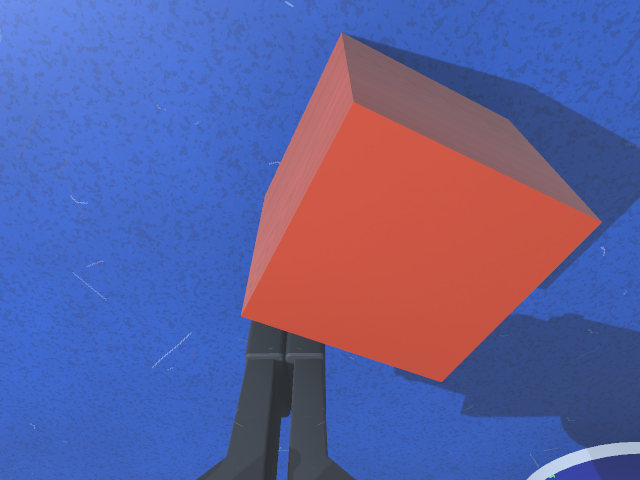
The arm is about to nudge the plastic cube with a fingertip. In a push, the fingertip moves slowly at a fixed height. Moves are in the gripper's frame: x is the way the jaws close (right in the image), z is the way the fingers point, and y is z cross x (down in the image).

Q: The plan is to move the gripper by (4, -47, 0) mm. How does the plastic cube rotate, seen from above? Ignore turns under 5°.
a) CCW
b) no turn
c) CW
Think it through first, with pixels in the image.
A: The push goes from (292, 319) to (297, 178).
In the image, it goes mostly up.
The center of mass is at (391, 205). Projected to the push's height, it's at (383, 175).
The push's line passes left of the center of mass.
Pushing up, left of the center of mass, turns it clockwise.
Answer: c
